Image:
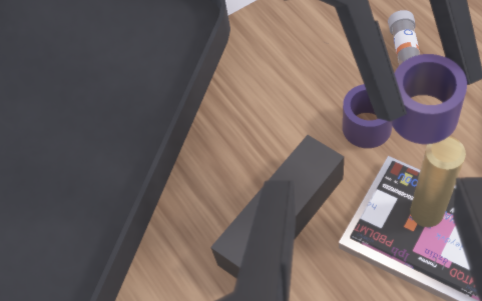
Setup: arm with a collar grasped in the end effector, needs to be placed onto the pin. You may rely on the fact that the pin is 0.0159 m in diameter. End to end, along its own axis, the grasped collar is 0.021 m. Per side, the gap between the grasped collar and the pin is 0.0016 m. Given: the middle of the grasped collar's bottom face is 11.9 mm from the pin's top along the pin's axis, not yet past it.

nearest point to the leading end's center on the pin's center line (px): (451, 132)
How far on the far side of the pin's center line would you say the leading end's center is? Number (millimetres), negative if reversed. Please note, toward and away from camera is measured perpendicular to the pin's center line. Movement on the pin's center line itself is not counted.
4.7
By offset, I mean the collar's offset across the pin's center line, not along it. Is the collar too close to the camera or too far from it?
Too far
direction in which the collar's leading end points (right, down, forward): [0.05, 0.45, 0.89]
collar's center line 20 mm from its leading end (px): (429, 84)
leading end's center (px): (423, 115)
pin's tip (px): (446, 149)
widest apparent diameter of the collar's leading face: 69 px
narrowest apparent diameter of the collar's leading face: 56 px
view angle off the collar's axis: 34 degrees
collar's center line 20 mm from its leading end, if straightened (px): (431, 83)
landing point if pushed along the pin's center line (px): (419, 132)
